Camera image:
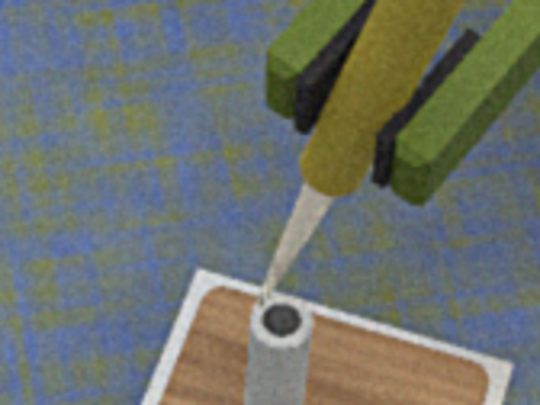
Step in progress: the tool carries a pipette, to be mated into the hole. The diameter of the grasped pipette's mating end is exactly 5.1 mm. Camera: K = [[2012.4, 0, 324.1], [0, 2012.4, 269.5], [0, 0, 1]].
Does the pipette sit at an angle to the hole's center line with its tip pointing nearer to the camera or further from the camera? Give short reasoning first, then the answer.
Tip at [259, 304]
50 mm back along its center line: [341, 150]
If it were straight, that would be at [275, 103]
The difference has a component of 35.7 px nearer to the camera
At about 6.24 px/mm, that's 35.7 / 6.24 = 5.7 mm
Its top leans asin(5.7 / 50) = 7° that way, so its tip points further from the camera
Answer: further
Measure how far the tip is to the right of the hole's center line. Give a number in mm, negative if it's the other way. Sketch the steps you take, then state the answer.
Tip at [259, 304], hole at [281, 319]
Gap along the axis ≈ 2.1 mm
Pushed straight in, it lands at [258, 311]
Its miss has a component of 24.0 px to the left
Scale that way ≈ 6.62 px/mm
Offset = 24.0 / 6.62 = 3.6 mm
Answer: -3.6
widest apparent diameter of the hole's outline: 40 px
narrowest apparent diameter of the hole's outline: 34 px
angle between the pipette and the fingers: 83 deg
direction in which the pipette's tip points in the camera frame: [-0.24, 0.41, 0.88]
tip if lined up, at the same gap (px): [282, 312]
